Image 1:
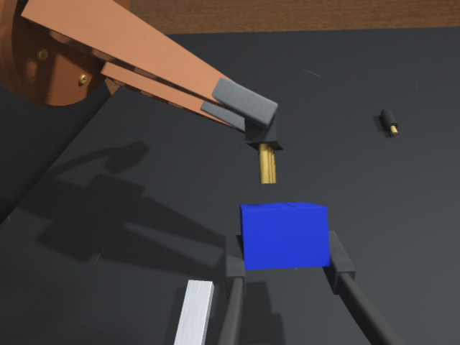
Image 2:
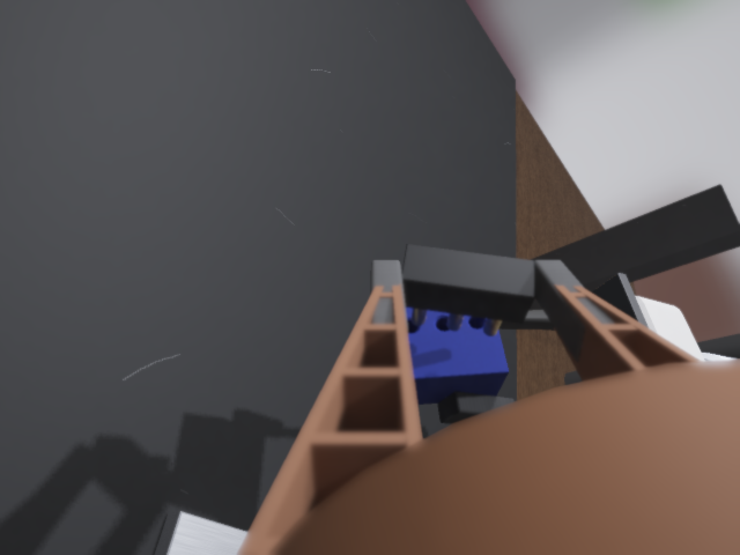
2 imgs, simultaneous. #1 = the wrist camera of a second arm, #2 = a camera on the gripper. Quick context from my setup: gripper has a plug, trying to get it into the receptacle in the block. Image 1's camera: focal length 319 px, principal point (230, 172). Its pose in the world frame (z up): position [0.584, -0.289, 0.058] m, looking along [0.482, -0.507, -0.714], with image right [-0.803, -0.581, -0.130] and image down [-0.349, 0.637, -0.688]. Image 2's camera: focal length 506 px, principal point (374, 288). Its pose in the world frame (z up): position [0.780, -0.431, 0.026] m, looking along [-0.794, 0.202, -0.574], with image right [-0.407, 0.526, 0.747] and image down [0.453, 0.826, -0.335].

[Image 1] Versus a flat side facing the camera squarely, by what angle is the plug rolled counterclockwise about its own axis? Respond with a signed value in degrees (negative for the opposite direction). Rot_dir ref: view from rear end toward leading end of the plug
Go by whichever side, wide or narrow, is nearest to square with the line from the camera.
-7
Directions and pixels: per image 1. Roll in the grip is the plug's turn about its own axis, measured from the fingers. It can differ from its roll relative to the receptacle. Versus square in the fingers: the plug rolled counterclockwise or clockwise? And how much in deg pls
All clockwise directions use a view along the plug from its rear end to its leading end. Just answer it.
9° clockwise
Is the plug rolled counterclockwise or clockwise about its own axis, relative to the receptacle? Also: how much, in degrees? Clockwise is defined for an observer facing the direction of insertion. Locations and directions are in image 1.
14° clockwise
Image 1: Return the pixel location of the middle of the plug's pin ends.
(268, 183)
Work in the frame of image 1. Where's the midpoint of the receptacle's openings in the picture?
(283, 205)
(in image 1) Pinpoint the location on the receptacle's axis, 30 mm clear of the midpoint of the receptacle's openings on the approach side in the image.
(280, 142)
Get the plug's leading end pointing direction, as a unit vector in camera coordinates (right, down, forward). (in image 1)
[0.05, 1.00, -0.04]
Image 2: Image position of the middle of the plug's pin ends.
(453, 325)
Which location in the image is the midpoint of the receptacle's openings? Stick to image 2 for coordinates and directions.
(443, 323)
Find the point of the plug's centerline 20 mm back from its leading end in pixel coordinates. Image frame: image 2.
(462, 292)
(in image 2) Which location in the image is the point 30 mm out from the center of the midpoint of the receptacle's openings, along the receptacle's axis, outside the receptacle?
(454, 274)
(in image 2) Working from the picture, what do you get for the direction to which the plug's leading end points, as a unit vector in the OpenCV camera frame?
[0.00, 0.56, 0.83]
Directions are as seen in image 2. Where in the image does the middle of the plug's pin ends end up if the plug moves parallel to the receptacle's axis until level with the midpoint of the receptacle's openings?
(449, 340)
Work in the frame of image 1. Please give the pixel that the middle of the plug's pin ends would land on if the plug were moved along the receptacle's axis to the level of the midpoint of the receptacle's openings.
(269, 206)
